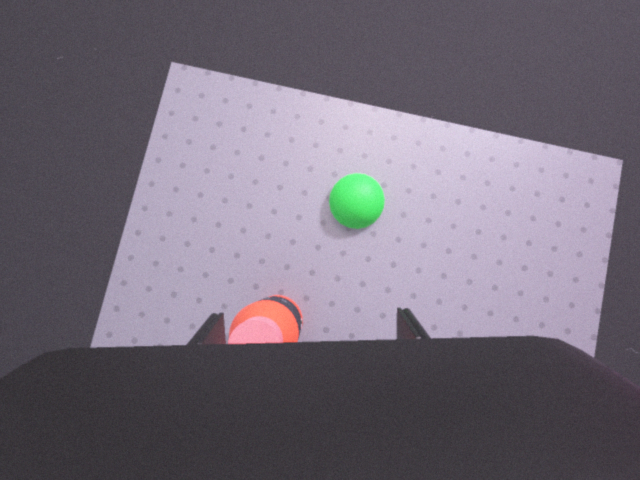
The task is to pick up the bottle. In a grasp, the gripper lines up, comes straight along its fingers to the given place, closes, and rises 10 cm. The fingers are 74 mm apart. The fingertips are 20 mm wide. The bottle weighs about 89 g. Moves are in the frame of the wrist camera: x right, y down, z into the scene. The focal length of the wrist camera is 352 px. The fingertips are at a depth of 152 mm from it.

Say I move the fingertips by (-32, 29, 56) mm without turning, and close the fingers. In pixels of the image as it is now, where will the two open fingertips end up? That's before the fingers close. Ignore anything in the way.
(197, 357) and (322, 353)

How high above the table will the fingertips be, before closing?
82 mm

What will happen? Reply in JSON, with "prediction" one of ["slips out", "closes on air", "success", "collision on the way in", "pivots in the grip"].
{"prediction": "success"}
